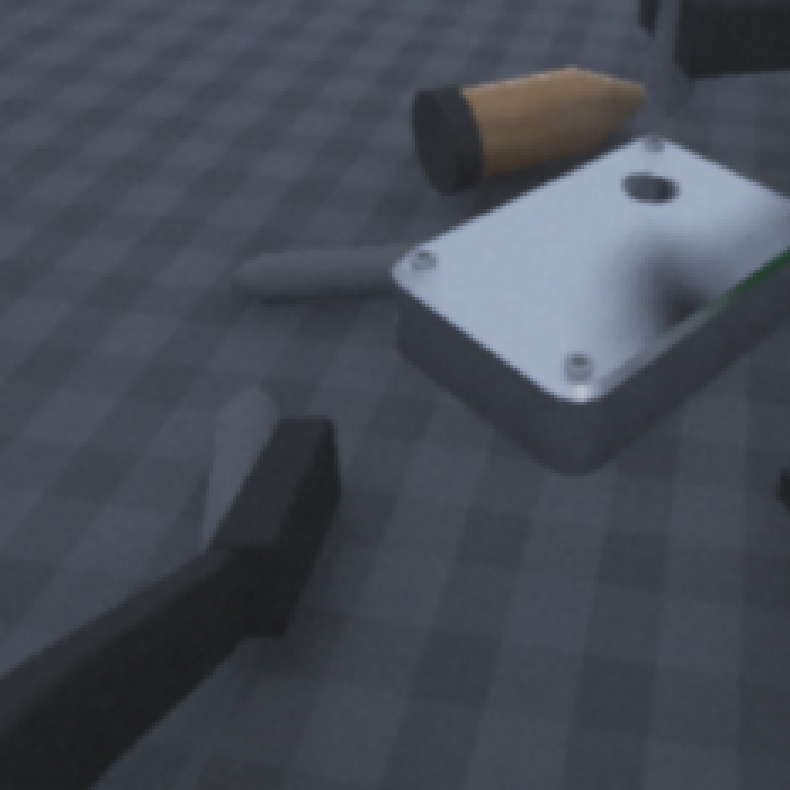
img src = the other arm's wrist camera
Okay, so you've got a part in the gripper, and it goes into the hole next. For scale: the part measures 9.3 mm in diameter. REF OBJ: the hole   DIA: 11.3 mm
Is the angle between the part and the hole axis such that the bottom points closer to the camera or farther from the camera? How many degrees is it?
7° farther
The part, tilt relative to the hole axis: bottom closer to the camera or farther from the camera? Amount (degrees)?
7° farther
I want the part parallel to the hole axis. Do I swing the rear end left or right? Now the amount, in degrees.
3° left
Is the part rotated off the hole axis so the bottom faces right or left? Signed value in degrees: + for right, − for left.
-3
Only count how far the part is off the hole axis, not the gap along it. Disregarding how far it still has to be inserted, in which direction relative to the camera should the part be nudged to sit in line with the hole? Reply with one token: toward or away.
toward
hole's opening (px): (651,187)
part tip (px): (666,114)
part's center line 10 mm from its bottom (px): (674,70)
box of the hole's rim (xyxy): [622, 172, 679, 202]
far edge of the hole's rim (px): (652,172)
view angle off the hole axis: 59°
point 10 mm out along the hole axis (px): (655,142)
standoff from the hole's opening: 13.8 mm
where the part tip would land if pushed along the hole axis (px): (660,175)
